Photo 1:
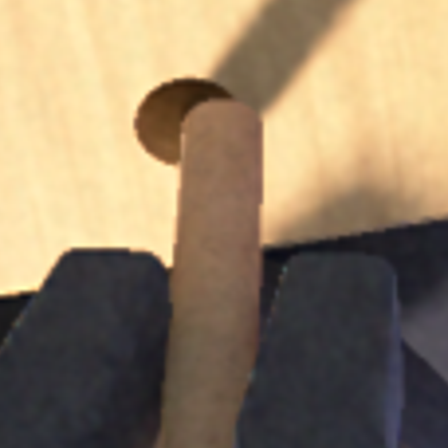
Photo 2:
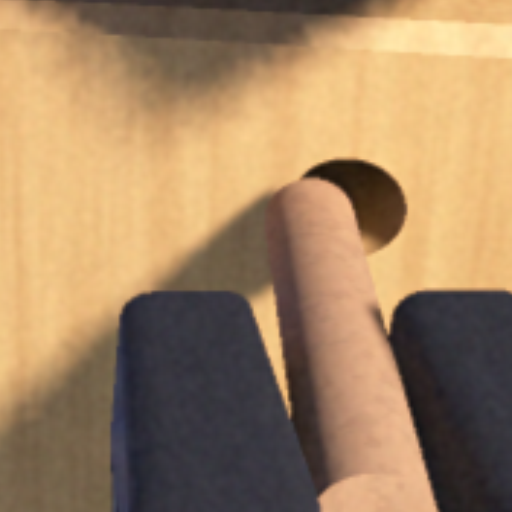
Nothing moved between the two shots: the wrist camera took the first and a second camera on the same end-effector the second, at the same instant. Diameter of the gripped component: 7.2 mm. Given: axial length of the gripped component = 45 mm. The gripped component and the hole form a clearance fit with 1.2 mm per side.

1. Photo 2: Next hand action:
Tilt the gripped component's back end 6 degrees left and 7 degrees farther from the camera, pivoting on its tip. Move the gripped component 3.0 mm right. Then slide it straight in.
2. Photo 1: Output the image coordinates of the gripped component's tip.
[223, 130]
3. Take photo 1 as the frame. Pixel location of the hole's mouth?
[188, 122]
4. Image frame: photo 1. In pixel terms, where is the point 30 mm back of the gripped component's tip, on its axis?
[211, 380]
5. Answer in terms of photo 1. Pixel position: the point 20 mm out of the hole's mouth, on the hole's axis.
[196, 251]
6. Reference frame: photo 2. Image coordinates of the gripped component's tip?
[308, 219]
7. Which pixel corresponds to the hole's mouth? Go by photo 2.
[347, 208]
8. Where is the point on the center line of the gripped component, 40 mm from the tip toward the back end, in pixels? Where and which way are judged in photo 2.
[363, 485]
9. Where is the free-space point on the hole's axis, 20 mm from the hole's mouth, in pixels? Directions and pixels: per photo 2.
[344, 346]
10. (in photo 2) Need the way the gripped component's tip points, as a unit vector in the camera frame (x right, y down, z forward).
[0.15, -0.32, 0.93]
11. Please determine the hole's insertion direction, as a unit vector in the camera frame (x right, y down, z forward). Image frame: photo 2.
[0.24, -0.44, 0.86]
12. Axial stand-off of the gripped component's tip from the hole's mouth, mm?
2.3 mm
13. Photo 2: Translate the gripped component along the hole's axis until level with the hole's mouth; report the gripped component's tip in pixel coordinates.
[309, 205]
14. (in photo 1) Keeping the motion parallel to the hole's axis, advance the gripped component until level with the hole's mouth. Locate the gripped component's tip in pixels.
[221, 117]
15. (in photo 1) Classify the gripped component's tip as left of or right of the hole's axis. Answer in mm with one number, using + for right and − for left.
3.0
